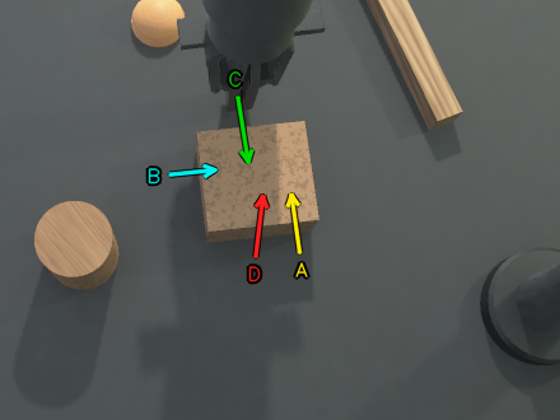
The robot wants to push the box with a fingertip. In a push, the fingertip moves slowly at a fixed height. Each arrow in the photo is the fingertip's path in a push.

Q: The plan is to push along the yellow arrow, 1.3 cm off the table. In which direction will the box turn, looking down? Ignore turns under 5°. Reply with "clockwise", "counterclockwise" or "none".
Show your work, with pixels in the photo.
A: The push goes from (299, 252) to (291, 195).
In the photo, it goes mostly up.
The center of mass is at (254, 182).
The push's line passes right of the center of mass.
Pushing up, right of the center of mass, turns it counterclockwise.
Answer: counterclockwise
